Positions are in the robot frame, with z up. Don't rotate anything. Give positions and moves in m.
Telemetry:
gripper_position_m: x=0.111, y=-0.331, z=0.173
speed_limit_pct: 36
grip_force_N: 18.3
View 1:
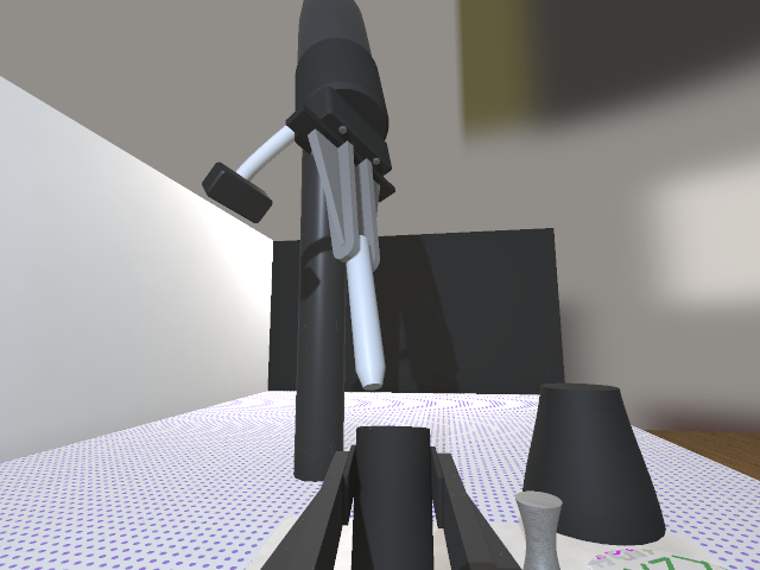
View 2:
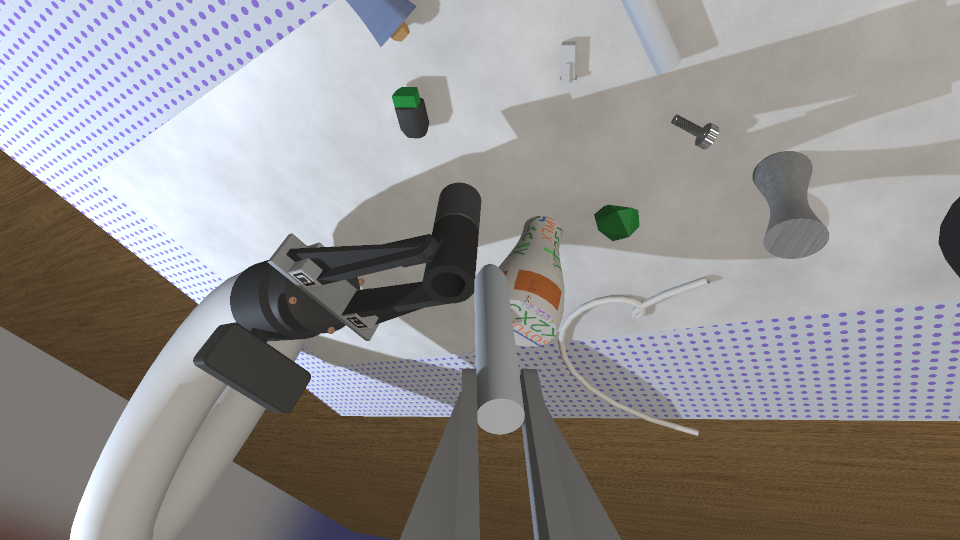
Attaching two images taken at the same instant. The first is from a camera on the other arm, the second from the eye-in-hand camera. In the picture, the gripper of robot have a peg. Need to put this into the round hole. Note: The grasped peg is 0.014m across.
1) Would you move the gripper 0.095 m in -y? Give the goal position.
x=0.111, y=-0.426, z=0.173

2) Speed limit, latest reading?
36%
